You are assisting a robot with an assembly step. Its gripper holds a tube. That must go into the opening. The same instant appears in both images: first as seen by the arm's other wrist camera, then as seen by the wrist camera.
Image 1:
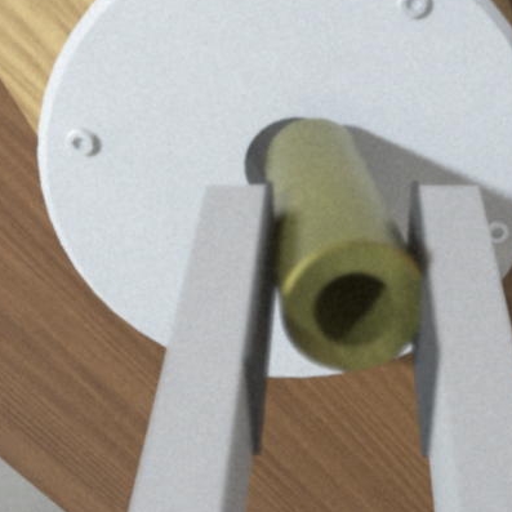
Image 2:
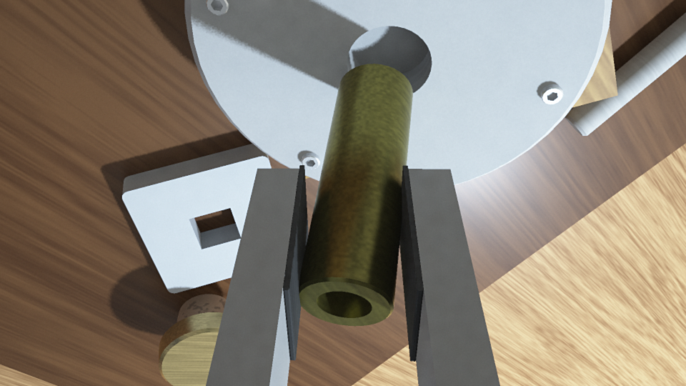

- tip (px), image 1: (313, 165)
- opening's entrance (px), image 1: (297, 166)
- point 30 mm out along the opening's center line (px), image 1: (299, 255)
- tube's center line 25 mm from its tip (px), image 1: (328, 218)
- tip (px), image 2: (375, 93)
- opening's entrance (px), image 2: (389, 64)
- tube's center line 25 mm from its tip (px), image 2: (362, 179)
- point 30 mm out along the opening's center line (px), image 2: (386, 149)
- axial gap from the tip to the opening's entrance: 7 mm
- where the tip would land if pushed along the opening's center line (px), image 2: (376, 77)
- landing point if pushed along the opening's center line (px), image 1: (312, 149)
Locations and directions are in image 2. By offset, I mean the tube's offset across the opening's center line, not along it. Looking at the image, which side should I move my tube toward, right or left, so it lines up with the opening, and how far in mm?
Right, 3 mm
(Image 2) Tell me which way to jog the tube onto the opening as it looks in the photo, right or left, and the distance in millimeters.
Right, 3 millimeters
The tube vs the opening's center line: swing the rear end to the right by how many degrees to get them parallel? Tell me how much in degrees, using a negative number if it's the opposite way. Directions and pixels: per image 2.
4
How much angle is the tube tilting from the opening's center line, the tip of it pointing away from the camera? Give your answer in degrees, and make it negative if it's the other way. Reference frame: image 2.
-8
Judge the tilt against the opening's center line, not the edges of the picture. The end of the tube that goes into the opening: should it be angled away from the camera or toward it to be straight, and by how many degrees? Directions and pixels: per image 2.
Away from the camera, 8°
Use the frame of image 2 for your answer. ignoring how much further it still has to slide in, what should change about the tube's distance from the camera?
make it closer
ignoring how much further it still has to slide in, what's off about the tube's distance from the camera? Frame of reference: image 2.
it's too far
